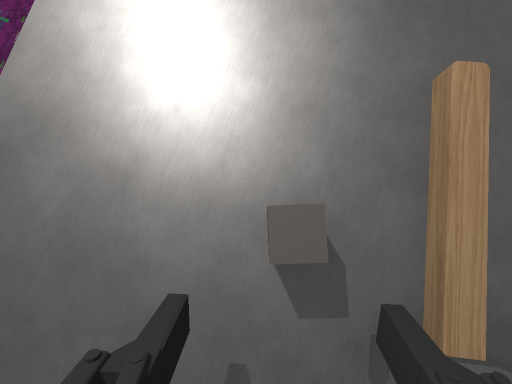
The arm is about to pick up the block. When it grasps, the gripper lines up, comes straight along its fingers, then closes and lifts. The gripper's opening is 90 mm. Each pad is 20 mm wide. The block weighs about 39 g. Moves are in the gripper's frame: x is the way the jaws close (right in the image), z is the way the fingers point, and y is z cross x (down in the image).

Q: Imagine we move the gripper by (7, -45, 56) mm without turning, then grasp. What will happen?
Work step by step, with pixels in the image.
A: Open fingertips: (222, 194) and (363, 199)
Their height above the table: 19 mm
Way in: clear.
The fingers overlap it by 31 mm from their tips.
Width at the pads: 31 mm
Once gripped, the pads press on it head-on.
Weight: about 39 g
Center of mass: (293, 232)
The pads can hold that.
Answer: It's held firmly, and lifts cleanly.

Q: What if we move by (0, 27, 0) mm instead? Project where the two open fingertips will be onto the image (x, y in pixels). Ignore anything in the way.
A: (191, 358) and (371, 369)

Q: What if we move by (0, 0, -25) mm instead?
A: (170, 356) and (404, 370)

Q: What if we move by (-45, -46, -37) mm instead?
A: (10, 259) and (296, 272)

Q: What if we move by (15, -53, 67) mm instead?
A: (236, 179) and (372, 183)

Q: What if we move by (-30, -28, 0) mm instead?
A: (123, 257) and (319, 265)

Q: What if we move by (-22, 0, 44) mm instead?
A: (175, 265) and (316, 271)

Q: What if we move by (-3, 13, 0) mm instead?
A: (184, 335) and (368, 345)
